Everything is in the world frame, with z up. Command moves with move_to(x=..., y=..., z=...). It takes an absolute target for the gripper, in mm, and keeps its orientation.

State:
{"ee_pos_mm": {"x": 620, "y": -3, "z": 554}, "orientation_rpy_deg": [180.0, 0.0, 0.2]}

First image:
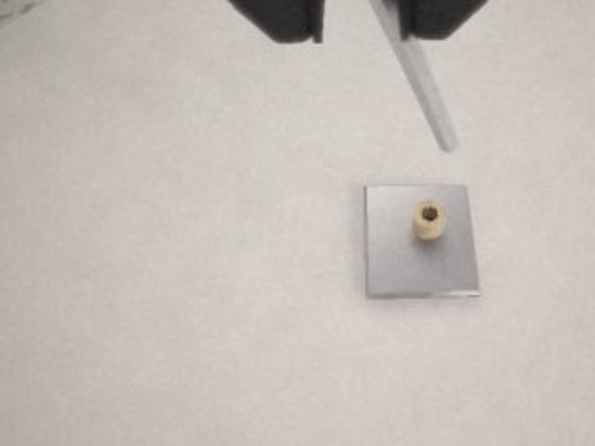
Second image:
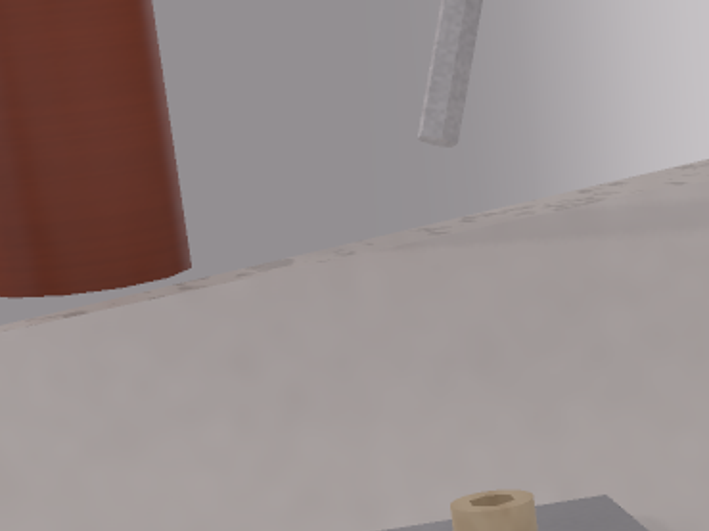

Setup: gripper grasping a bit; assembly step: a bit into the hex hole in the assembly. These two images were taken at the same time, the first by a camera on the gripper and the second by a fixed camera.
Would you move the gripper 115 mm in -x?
move_to(x=505, y=-3, z=554)
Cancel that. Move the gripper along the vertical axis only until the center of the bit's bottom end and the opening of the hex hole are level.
move_to(x=620, y=-3, z=519)
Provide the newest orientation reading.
[180.0, 0.0, 0.2]
